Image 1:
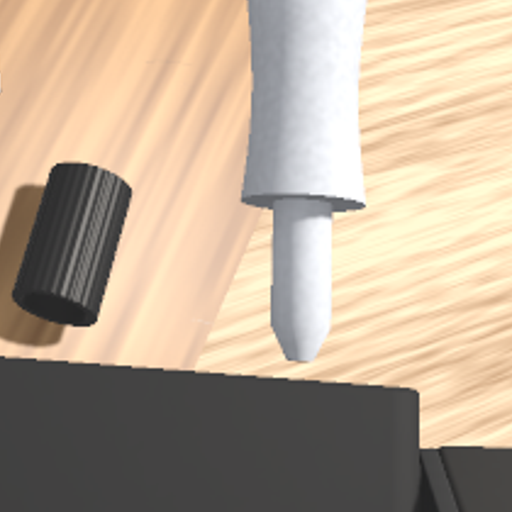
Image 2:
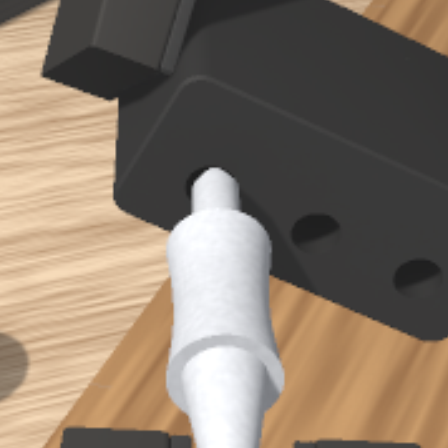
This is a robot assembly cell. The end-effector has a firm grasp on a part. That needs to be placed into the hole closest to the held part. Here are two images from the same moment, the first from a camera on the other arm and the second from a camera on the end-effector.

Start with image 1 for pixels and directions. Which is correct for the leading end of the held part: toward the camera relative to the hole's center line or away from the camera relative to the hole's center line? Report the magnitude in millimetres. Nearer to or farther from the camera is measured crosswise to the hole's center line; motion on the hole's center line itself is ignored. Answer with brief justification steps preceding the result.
Image 1: leading end at [299, 361], hole at [282, 382]
Image 2: leading end at [214, 175], hole at [210, 187]
Let g be the gap along the axis, d the offset away from image 1's camera, and s the offset to the right in image 1
s ≈ 1.3 mm
In image 1 it looks 1.7 mm out along the axis: 1.0 g - 0.03 d = 1.7
In image 2 it looks -1.2 mm out along the axis: 0.58 g + 0.64 d - 0.51 s = -1.2
Solving: g = 1.6 mm, d = -2.3 mm
=> toward, 2.3 mm
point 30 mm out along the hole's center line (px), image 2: [219, 390]
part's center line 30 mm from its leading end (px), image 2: [225, 381]
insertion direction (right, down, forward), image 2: [0.02, -0.46, 0.89]
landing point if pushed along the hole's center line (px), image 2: [214, 166]
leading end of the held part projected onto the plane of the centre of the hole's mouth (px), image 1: [299, 382]
